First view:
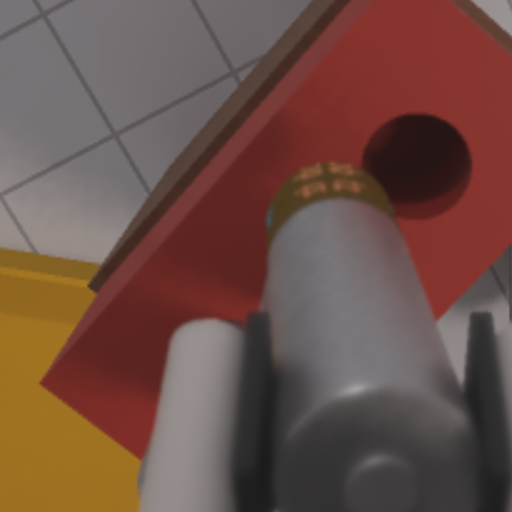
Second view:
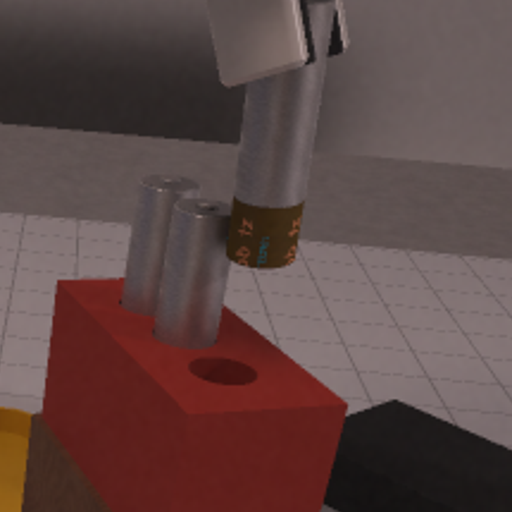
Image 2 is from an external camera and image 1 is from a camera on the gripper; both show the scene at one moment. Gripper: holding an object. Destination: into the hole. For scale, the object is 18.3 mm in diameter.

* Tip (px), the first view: (330, 222)
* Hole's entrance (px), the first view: (416, 167)
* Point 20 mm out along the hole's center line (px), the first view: (424, 201)
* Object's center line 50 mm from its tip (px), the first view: (363, 394)
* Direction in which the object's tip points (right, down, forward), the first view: [-0.09, -0.26, 0.96]
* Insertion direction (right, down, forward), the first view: [0.00, -0.23, 0.97]
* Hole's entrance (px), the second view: (222, 370)
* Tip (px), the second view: (260, 257)
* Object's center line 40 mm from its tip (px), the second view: (281, 104)
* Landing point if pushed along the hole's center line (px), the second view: (240, 355)
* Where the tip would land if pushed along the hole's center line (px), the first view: (334, 170)
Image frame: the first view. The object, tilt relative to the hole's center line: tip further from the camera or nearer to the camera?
Nearer
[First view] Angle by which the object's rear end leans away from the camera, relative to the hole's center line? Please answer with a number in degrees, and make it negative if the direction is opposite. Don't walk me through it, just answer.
2
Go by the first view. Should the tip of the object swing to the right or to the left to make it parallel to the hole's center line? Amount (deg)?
Right, 5 degrees
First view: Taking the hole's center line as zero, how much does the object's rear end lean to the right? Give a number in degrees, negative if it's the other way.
5
